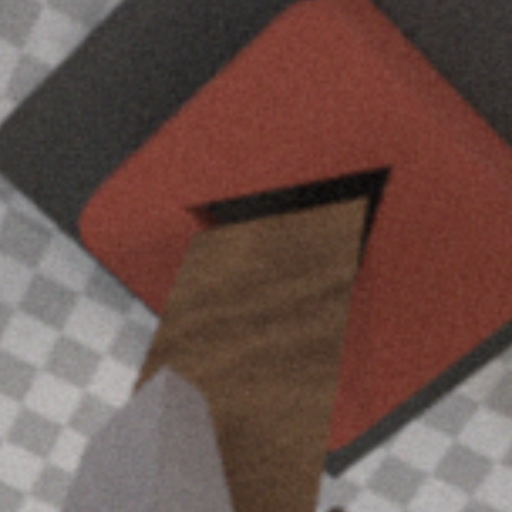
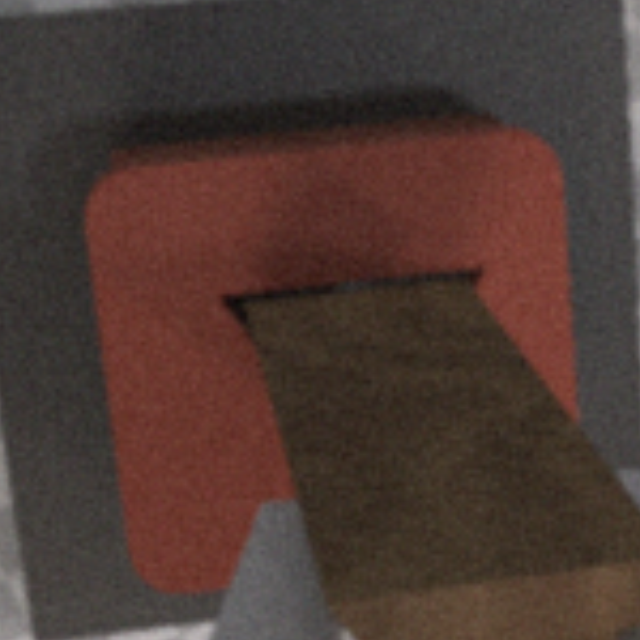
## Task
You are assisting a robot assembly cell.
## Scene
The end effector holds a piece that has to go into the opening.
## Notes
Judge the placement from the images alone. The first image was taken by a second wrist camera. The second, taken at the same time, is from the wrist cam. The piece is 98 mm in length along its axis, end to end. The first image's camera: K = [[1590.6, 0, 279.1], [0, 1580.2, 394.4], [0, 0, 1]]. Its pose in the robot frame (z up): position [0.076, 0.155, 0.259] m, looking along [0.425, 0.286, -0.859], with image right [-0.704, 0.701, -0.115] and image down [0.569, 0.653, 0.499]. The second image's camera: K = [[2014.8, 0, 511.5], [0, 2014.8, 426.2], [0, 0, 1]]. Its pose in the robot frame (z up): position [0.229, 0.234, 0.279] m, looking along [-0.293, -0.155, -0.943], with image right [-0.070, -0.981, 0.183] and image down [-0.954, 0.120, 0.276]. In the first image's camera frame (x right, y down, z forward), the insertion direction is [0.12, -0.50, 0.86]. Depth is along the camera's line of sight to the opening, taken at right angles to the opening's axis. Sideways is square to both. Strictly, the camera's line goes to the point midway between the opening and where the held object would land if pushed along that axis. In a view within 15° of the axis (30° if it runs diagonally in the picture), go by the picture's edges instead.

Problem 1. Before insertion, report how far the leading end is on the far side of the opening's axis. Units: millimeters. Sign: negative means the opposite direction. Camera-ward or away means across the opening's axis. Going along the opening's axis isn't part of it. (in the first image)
1.4
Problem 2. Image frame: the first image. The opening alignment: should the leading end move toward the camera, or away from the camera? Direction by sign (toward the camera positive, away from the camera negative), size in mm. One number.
1.4
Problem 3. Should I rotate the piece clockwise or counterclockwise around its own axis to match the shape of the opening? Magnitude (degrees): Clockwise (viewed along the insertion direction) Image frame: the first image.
0 degrees
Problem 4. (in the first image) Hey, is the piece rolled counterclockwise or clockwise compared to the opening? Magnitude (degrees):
0 degrees
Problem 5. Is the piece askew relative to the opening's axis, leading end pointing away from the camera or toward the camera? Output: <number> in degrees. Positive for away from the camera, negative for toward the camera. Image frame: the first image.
1
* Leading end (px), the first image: (292, 261)
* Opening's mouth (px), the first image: (302, 242)
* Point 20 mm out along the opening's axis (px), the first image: (288, 300)
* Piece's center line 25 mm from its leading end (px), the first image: (274, 336)
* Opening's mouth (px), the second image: (360, 356)
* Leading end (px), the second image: (362, 353)
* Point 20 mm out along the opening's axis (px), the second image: (379, 399)
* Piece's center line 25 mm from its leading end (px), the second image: (388, 410)
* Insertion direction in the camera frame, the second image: [-0.18, -0.28, 0.94]
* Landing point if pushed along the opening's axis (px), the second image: (358, 344)
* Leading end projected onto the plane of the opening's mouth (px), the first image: (295, 249)
